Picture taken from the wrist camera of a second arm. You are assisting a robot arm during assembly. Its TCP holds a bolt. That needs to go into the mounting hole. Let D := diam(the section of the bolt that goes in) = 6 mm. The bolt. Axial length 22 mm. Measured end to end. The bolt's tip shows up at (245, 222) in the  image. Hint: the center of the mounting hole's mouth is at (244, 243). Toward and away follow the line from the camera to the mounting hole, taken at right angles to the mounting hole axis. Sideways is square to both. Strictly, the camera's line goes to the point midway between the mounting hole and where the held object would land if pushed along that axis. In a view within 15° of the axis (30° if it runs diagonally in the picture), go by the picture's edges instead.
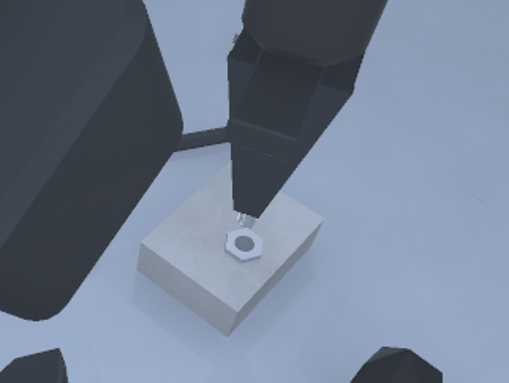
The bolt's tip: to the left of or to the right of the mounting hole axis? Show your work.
Tip at (245, 222), mounting hole at (244, 243)
Gap along the axis ≈ 12.0 mm
Pushed straight in, it lands at (238, 244)
Its miss has a component of 5.7 px left
Scale that way ≈ 2.84 px/mm
Offset = 5.7 / 2.84 = 2.0 mm
So: Left

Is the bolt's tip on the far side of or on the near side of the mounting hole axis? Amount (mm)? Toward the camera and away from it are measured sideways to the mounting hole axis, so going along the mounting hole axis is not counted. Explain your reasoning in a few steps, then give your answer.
Tip at (245, 222), mounting hole at (244, 243)
Gap along the axis ≈ 12.0 mm
Pushed straight in, it lands at (238, 244)
Its miss has a component of 2.3 px to the near side
Scale that way ≈ 2.19 px/mm
Offset = 2.3 / 2.19 = 1.1 mm
So: 1.1 mm to the near side

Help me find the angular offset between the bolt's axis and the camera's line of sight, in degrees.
42
